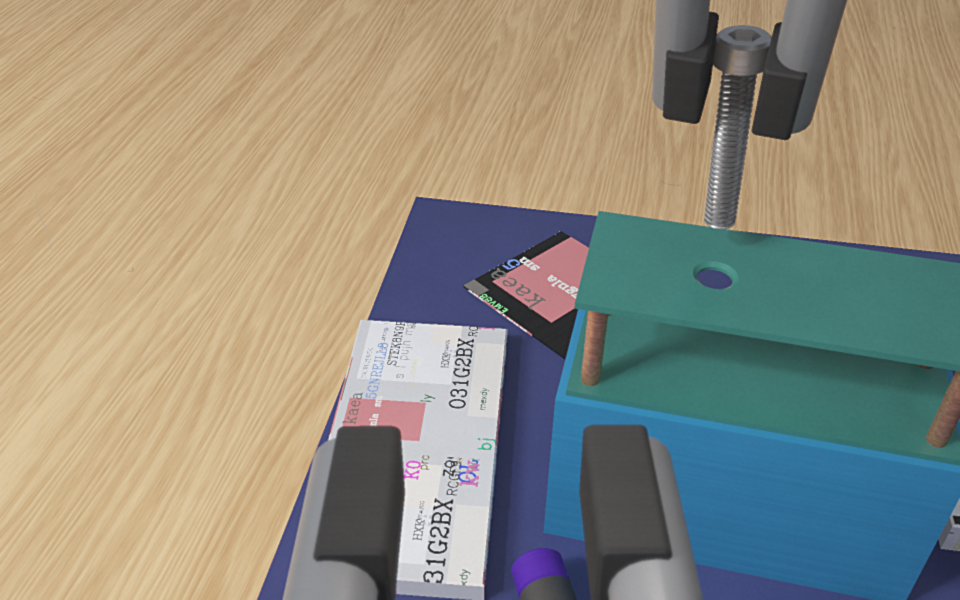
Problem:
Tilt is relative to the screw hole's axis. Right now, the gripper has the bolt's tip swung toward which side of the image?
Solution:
Right

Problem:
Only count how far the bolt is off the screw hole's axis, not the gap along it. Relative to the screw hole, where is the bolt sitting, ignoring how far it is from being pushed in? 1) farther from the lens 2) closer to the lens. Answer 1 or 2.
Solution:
1

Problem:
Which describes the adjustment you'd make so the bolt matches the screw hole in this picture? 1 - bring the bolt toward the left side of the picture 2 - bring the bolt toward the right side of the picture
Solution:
2

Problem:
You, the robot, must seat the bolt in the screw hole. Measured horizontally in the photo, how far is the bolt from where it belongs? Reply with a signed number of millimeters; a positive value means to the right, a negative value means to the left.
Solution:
-2 mm
